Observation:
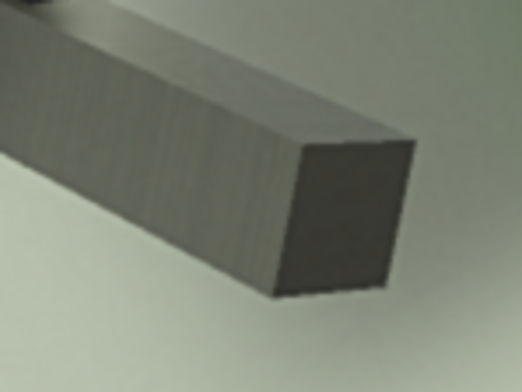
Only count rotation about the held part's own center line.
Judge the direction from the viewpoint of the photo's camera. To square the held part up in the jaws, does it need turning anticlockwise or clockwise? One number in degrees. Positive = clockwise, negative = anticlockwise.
-12
